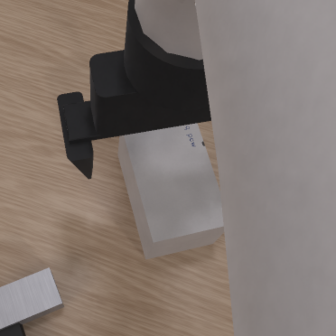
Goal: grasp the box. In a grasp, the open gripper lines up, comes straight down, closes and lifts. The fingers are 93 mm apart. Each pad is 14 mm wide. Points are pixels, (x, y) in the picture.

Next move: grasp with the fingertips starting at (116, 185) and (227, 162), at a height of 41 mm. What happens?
It's held firmly, and lifts cleanly.
